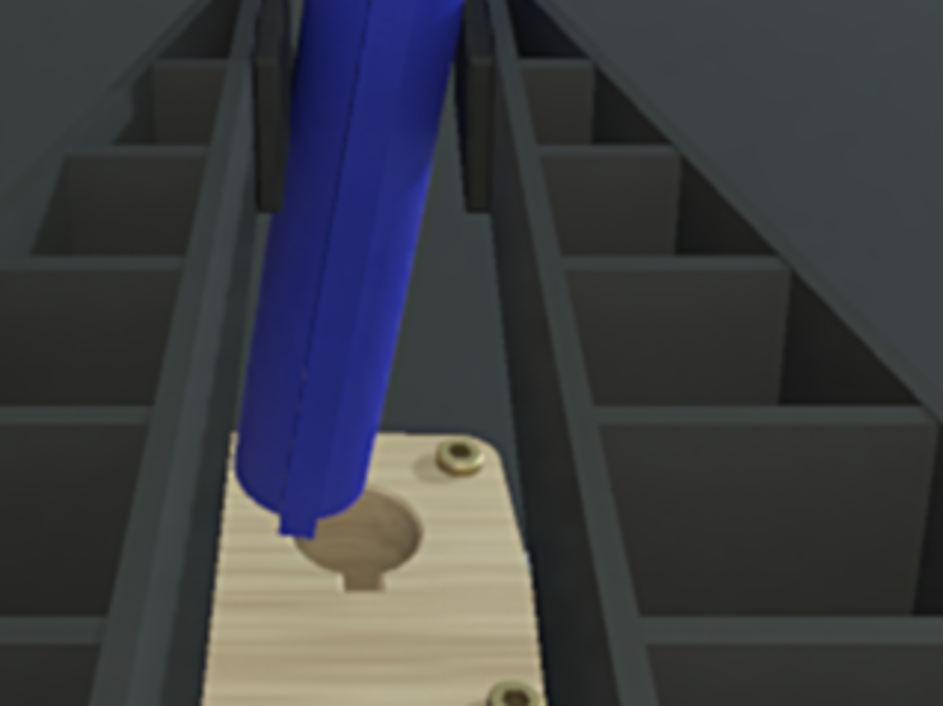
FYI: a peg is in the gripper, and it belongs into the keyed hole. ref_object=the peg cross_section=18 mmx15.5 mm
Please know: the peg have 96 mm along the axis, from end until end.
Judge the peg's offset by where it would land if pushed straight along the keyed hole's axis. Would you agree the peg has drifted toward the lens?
Yes

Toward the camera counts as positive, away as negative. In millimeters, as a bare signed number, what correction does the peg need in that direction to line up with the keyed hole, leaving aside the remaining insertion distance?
-7.8

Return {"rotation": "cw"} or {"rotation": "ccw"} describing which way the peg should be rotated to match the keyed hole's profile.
{"rotation": "ccw"}

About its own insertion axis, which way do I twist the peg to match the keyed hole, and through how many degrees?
Counterclockwise, through 5 degrees.

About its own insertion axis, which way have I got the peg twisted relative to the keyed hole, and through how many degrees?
Clockwise, through 5 degrees.

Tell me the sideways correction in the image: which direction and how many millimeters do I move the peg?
Right, 7.1 mm

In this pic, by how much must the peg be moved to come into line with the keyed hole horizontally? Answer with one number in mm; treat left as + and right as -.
-7.1 mm

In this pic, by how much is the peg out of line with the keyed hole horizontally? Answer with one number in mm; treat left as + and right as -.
+7.1 mm

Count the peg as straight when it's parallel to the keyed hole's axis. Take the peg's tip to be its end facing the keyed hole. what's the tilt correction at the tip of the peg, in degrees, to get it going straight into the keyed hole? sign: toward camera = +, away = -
+7°

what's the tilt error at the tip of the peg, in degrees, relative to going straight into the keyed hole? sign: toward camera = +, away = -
-7°

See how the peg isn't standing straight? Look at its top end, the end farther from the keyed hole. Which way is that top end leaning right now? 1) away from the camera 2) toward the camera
2

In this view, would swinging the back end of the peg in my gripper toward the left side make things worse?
No
